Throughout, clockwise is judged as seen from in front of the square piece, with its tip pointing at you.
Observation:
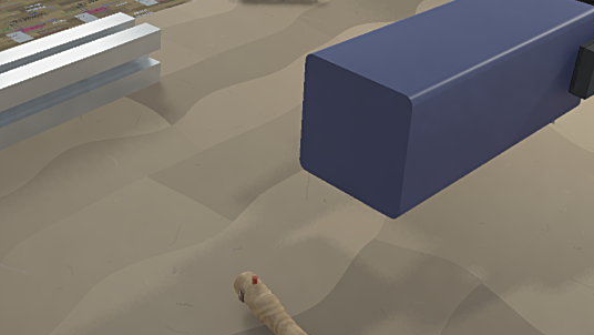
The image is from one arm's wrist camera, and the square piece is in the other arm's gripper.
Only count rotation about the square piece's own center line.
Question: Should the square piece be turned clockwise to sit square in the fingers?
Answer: yes
